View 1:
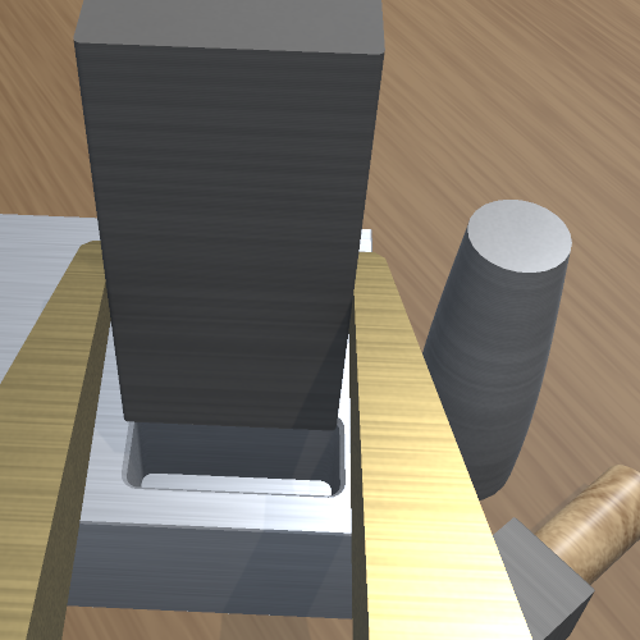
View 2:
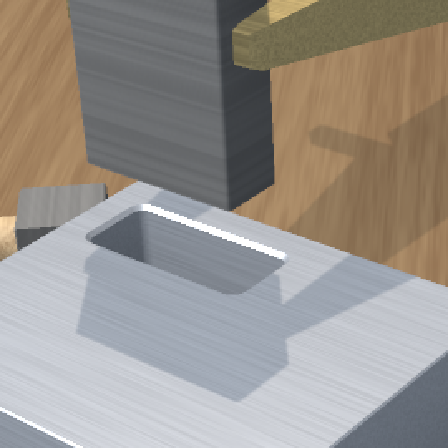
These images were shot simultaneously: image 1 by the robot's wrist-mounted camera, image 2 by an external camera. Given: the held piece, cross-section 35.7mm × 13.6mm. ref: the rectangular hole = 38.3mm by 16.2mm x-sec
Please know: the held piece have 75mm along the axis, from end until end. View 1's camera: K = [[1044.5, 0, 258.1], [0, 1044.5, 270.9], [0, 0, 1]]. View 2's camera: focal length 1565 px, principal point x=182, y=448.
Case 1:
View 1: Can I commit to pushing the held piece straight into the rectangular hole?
Yes. It's lined up and straight, so push it straight in.
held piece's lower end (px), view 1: x=232, y=393
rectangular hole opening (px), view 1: x=235, y=449
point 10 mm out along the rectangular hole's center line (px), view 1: x=235, y=418
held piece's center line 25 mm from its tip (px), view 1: x=232, y=296
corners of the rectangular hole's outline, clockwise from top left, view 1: x=135, y=408, x=339, y=417, x=340, y=493, x=124, y=484
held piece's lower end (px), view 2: x=179, y=172
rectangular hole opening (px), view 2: x=185, y=247
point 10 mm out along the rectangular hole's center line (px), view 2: x=181, y=201
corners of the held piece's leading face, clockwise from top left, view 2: x=85, y=162, x=133, y=135, x=277, y=182, x=229, y=212
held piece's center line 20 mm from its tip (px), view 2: x=171, y=71
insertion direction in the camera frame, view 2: [0.07, 0.80, 0.60]
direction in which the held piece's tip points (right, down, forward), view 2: [0.07, 0.80, 0.60]
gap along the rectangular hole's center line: 17 mm
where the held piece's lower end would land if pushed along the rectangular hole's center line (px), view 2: x=185, y=249
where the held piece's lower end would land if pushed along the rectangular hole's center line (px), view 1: x=232, y=446
